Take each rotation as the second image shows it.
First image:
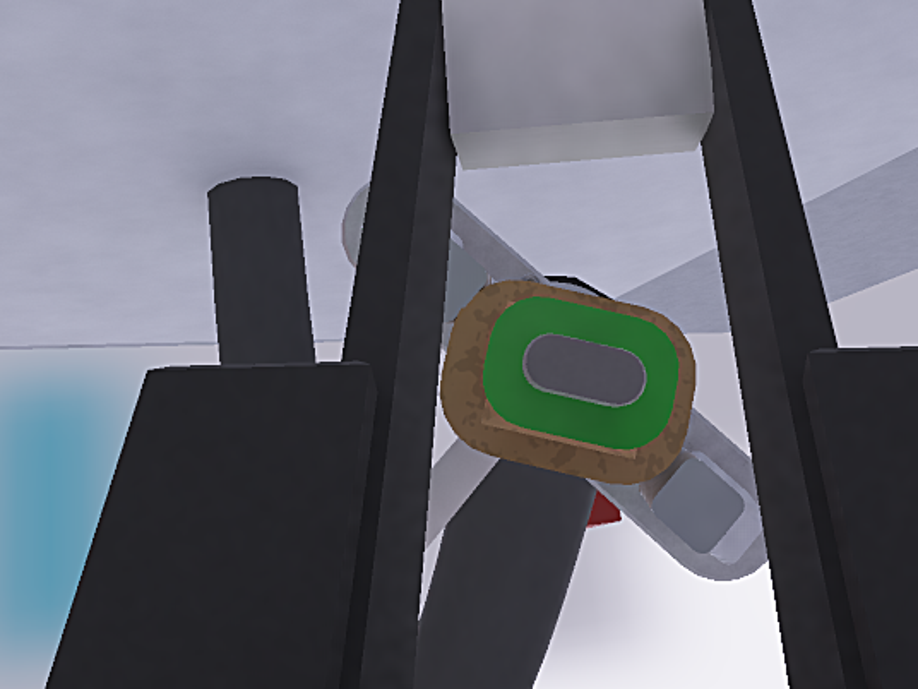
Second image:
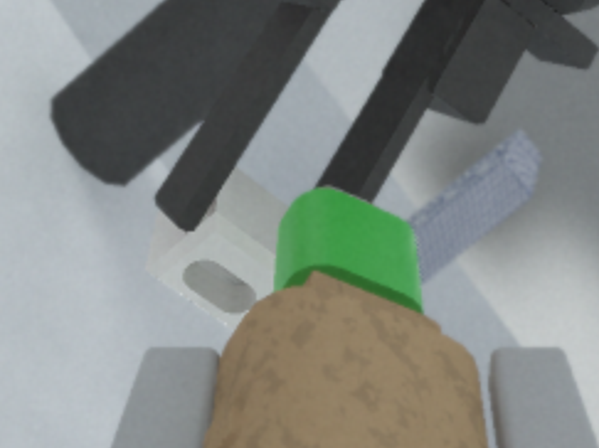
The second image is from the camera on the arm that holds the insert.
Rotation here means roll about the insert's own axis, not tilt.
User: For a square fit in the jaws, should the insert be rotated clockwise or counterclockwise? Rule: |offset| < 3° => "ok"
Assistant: counterclockwise
